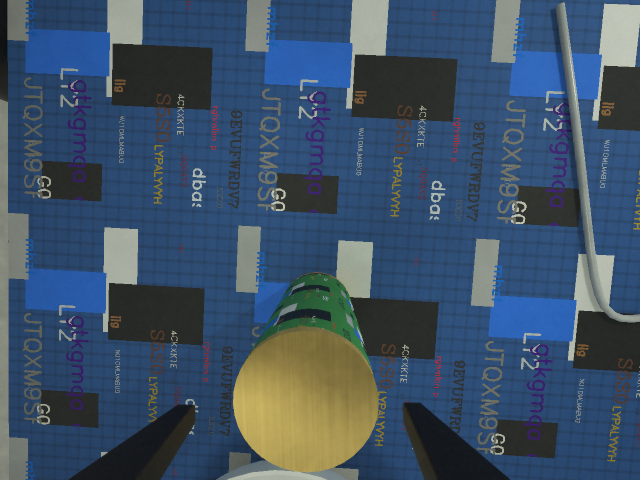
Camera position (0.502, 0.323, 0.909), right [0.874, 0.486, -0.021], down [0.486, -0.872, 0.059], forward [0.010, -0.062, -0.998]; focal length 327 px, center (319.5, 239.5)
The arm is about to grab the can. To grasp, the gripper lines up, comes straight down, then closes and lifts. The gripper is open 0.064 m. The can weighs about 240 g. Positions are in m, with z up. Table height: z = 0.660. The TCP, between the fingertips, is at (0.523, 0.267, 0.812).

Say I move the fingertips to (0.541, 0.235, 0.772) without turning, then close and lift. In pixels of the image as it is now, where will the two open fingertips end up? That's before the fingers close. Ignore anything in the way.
(233, 440) and (380, 439)

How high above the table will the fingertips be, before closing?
0.112 m

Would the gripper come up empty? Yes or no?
Yes

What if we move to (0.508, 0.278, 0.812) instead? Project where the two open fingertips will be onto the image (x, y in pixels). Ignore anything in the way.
(168, 360) and (377, 357)

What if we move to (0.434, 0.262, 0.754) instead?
(76, 262) and (207, 260)

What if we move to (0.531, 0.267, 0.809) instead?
(221, 420) and (423, 418)

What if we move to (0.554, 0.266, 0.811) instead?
(282, 462) and (489, 461)
